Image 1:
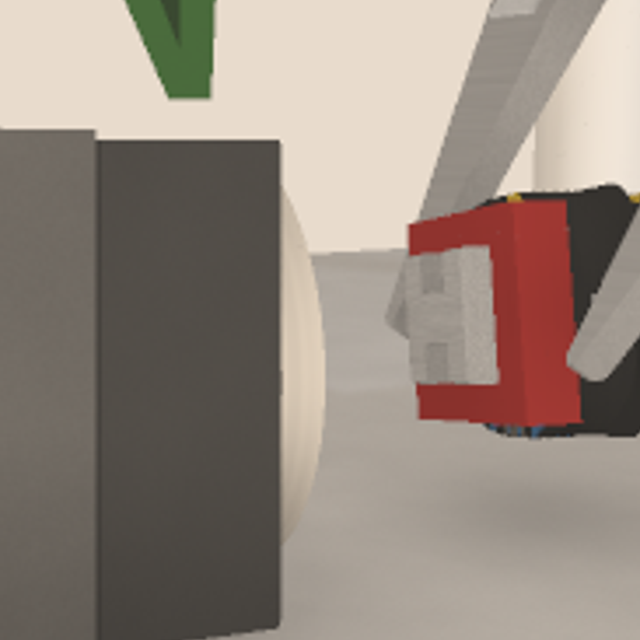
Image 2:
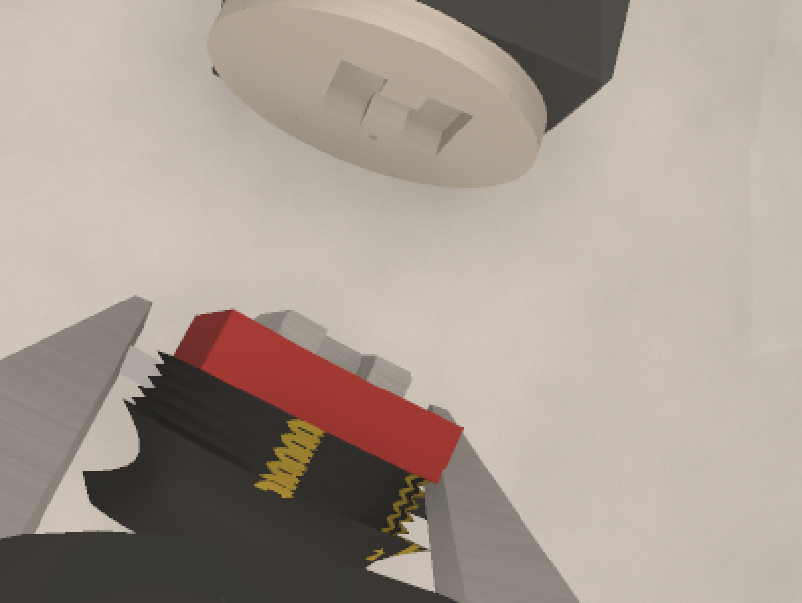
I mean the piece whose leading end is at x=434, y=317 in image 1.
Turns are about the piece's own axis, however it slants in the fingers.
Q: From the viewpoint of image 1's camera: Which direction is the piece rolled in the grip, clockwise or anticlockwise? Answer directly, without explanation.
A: anticlockwise

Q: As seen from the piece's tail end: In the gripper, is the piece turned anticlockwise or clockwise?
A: clockwise

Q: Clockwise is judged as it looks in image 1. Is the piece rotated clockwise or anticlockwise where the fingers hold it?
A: anticlockwise
